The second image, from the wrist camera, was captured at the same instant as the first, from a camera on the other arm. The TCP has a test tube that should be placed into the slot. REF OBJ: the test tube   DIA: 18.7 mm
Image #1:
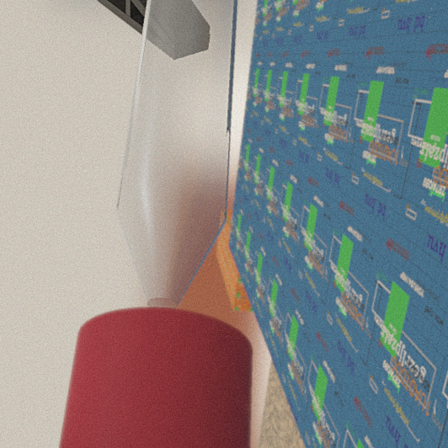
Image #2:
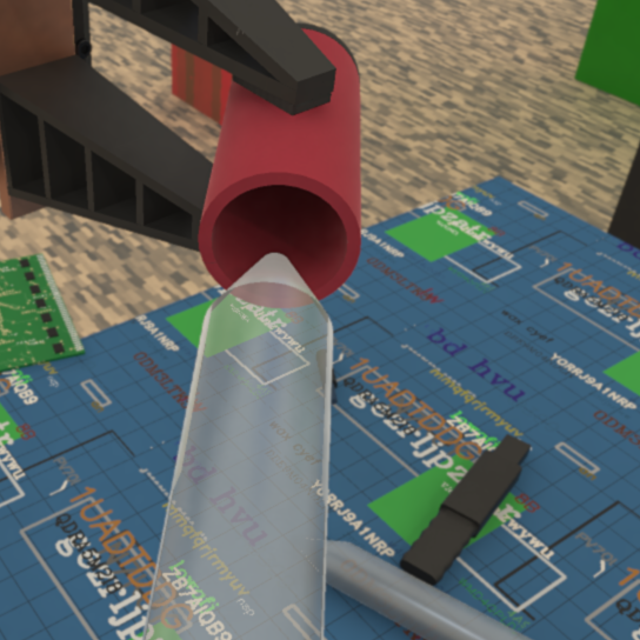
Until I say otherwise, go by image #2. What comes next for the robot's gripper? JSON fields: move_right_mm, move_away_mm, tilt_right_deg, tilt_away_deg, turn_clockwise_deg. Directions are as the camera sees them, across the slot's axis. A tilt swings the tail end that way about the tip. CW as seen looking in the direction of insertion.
{"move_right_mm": 0.2, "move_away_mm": 1.0, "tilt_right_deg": 0, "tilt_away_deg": 0, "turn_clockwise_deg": 0}
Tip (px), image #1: (162, 304)
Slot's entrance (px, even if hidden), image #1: (164, 347)
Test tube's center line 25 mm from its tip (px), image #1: (174, 178)
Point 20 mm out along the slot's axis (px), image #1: (174, 237)
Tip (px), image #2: (275, 265)
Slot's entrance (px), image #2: (278, 244)
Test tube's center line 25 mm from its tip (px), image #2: (262, 373)
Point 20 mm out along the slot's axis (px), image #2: (270, 322)
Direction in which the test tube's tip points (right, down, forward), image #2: [0.13, -0.69, 0.71]
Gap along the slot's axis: 7.2 mm
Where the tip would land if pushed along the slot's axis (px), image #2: (277, 239)
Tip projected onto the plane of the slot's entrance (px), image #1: (157, 346)
